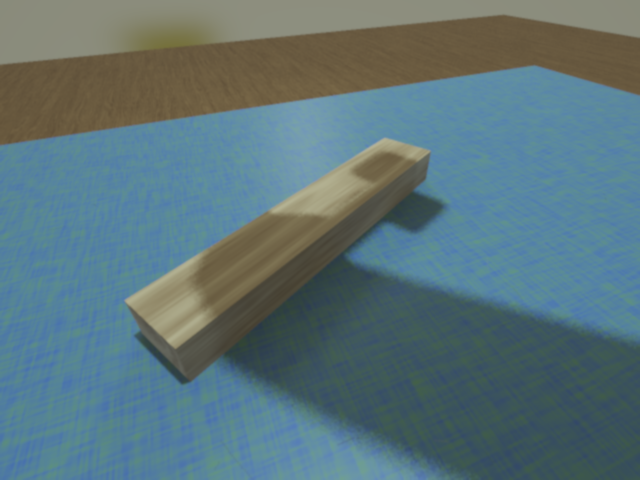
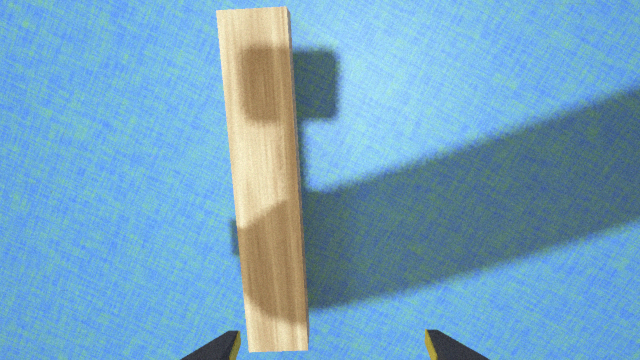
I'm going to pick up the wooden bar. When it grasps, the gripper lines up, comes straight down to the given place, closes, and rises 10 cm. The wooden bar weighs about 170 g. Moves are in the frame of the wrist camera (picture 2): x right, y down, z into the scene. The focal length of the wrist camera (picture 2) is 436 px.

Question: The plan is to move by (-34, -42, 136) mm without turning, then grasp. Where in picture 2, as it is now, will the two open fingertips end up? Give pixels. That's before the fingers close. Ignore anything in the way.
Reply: (227, 208) and (329, 207)

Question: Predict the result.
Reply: It's held firmly, and lifts cleanly.
